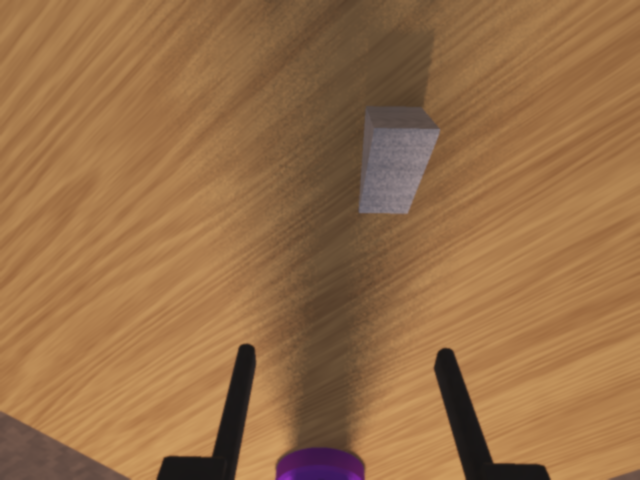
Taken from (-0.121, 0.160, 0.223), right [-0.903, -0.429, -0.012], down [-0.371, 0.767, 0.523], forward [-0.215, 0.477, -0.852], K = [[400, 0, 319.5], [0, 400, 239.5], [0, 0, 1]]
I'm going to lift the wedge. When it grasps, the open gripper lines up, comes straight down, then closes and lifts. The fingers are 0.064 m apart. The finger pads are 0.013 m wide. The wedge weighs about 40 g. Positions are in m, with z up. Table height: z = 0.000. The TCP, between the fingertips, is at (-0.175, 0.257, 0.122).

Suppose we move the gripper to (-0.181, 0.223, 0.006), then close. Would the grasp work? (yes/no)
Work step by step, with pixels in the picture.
Open fingertips: (316, 163) and (429, 165)
Their height above the table: 0.006 m
Way in: clear.
The fingers overlap it by 0.021 m from their tips.
Width at the pads: 0.030 m
Once gripped, the pads press on it about 5° from head-on.
Weight: about 40 g
Center of mass: (392, 155), 0.008 m horizontally from the middle of where it's gripped
The pads can hold that.
Answer: yes

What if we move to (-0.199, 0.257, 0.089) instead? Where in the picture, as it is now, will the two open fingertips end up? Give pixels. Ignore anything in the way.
(317, 311) and (461, 314)

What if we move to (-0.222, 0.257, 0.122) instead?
(369, 390) and (536, 394)

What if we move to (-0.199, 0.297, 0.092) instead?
(281, 372) and (413, 374)

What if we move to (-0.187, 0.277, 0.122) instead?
(266, 394) and (430, 398)

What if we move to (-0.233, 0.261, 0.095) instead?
(380, 352) and (520, 355)

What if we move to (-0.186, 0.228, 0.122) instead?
(315, 308) and (508, 313)

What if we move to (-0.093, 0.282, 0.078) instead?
(75, 255) and (220, 258)
